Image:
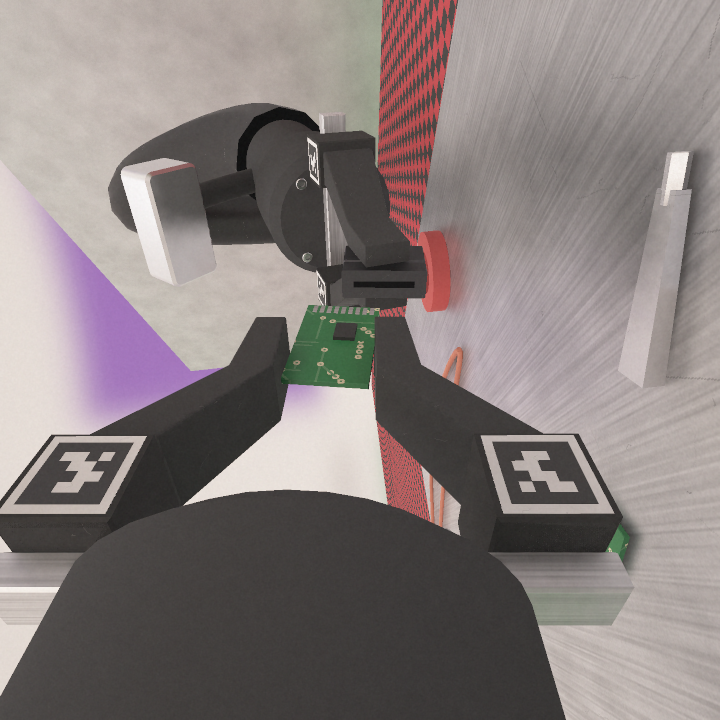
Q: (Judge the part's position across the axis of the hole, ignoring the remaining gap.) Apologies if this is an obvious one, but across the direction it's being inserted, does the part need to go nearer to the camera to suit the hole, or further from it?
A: further
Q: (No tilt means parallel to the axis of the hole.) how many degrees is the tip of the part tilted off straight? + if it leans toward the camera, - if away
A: +2°
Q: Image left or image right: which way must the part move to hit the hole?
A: Image right
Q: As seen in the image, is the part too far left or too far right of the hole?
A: Too far left
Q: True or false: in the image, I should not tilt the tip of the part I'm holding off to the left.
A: False
